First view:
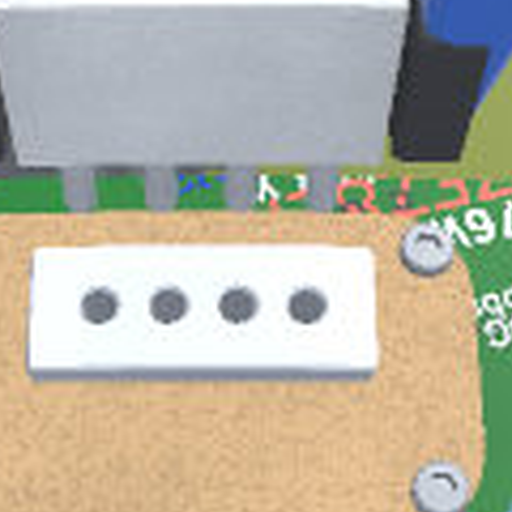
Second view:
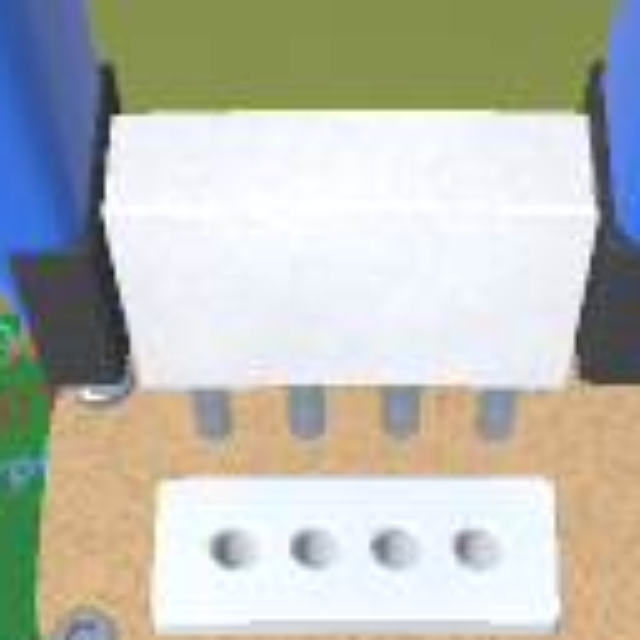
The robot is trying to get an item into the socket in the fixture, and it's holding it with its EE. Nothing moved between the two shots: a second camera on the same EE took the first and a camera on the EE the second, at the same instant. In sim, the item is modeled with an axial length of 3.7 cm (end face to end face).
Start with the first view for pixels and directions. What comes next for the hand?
It's lined up and straight, so guide it straight in.
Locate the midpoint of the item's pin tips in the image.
[200, 199]
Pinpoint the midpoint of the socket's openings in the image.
[201, 304]
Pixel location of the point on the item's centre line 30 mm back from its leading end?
[197, 16]
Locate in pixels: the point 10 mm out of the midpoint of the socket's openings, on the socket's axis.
[200, 263]
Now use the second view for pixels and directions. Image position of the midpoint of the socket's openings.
[357, 544]
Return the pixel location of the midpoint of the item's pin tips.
[354, 424]
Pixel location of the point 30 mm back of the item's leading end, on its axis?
[351, 216]
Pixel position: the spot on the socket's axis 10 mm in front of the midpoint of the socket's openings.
[356, 497]
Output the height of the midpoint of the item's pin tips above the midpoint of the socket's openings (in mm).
23.6 mm
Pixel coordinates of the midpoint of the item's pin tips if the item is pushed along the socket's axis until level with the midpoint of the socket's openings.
[356, 545]
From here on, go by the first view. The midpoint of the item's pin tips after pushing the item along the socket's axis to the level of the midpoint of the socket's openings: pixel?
[202, 304]
